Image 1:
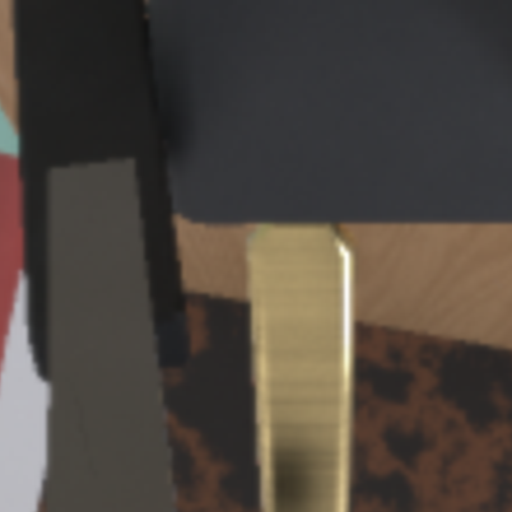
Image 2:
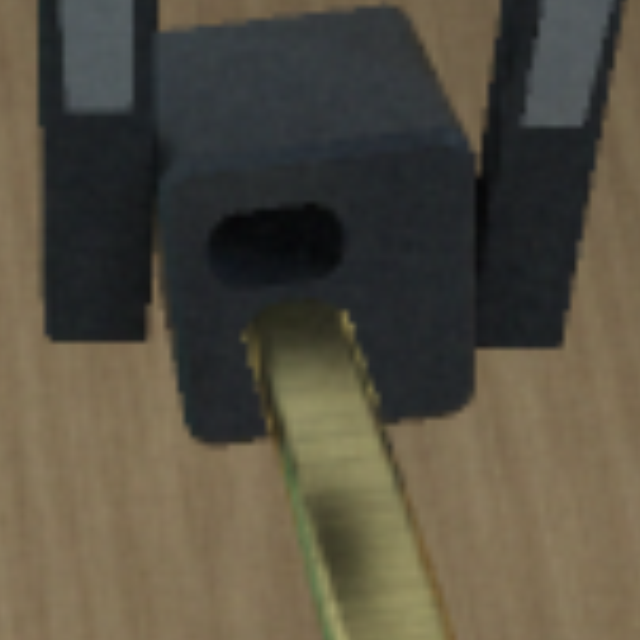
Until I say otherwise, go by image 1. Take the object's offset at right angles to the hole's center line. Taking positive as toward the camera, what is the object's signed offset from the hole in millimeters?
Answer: -2 mm
